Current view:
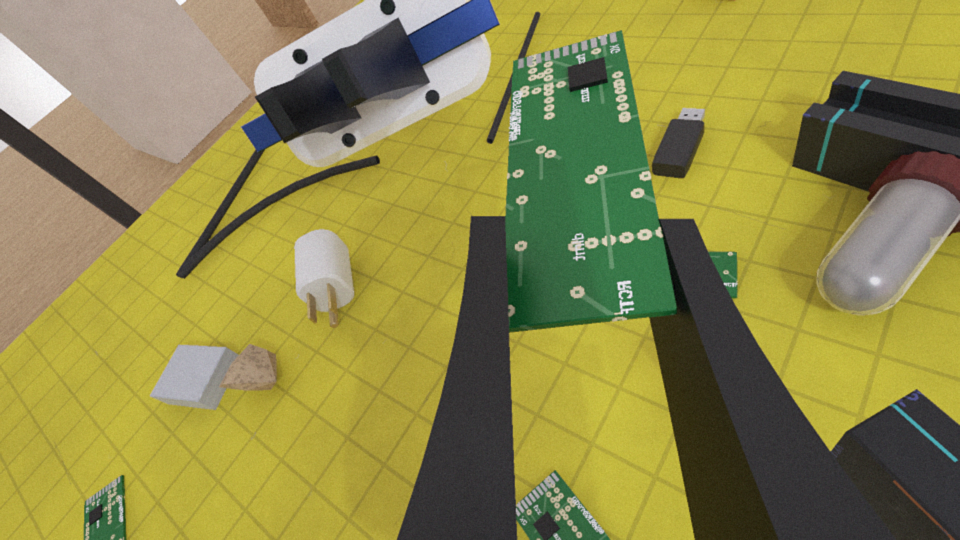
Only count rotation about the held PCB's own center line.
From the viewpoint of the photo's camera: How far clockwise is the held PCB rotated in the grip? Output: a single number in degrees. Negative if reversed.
-20
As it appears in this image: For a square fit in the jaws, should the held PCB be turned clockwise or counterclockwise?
clockwise
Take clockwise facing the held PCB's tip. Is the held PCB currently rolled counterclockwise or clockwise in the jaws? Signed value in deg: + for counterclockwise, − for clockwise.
-20
